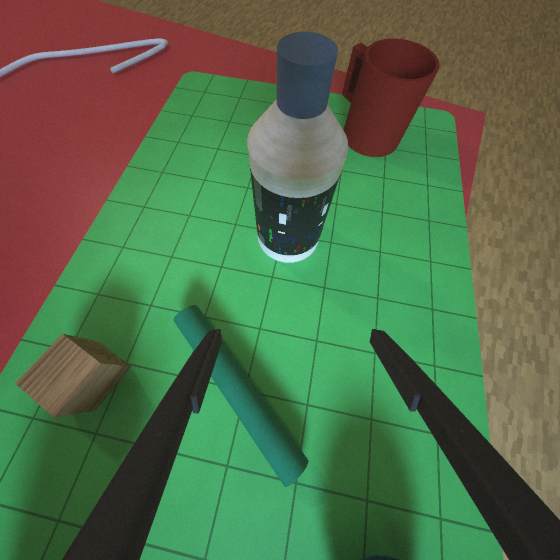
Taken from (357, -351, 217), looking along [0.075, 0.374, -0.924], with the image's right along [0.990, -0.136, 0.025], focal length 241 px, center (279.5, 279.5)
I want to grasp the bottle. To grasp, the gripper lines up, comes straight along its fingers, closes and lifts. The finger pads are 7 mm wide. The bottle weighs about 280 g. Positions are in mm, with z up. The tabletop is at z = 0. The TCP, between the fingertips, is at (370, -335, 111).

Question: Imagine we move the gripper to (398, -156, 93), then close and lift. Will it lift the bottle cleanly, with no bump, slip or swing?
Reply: Yes

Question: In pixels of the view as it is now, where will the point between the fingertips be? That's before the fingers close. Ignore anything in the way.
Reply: (293, 107)
